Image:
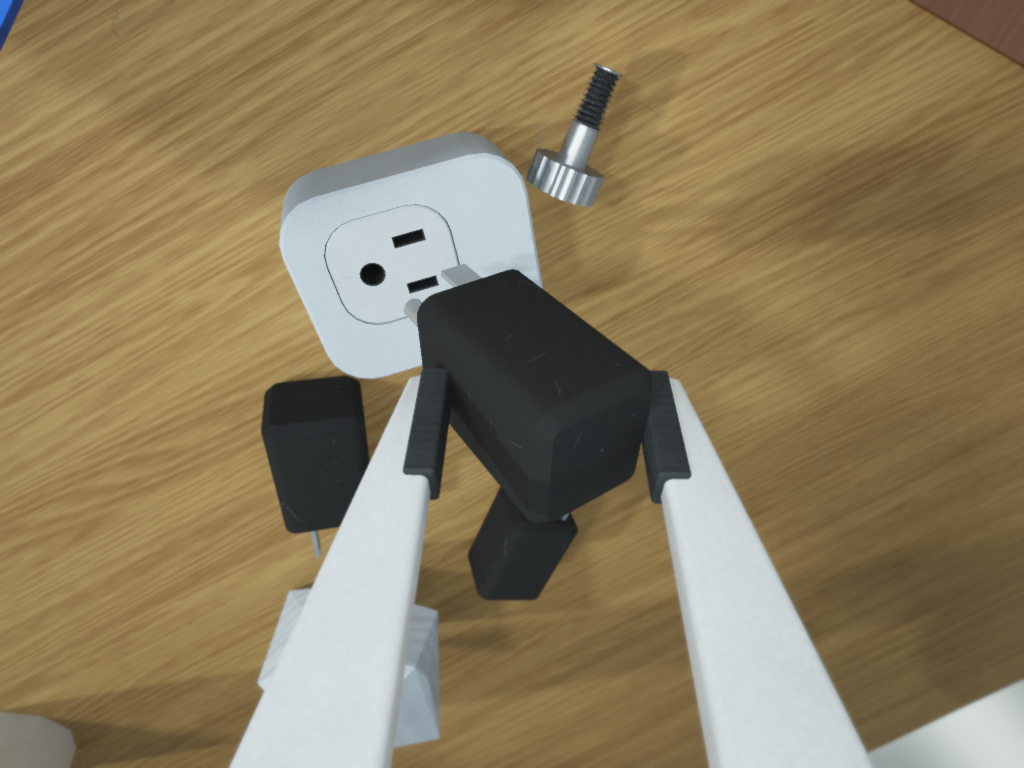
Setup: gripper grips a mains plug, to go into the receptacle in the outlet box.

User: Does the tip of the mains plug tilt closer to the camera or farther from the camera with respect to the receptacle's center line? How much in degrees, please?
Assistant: Closer, 6°
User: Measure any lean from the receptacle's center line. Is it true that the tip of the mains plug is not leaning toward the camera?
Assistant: No
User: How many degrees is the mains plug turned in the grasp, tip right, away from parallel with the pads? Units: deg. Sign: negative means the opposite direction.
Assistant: -35
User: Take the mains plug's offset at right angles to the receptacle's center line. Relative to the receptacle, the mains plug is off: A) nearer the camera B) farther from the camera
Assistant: B
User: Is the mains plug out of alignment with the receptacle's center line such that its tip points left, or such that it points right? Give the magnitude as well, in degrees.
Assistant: Left, 17°
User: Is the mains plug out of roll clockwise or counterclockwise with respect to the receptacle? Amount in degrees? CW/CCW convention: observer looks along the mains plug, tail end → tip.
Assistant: Clockwise, 9°
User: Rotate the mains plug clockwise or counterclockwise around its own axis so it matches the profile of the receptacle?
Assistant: Counterclockwise
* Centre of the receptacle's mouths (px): [395, 267]
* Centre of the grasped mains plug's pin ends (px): [434, 299]
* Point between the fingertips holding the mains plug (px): [543, 384]
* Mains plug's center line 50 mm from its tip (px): [562, 423]
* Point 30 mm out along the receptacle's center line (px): [412, 329]
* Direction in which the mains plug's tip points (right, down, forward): [-0.54, -0.55, 0.63]
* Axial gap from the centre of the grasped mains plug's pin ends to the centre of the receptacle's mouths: 13 mm
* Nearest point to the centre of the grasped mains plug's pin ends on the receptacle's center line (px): [402, 292]
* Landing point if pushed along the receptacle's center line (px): [426, 275]
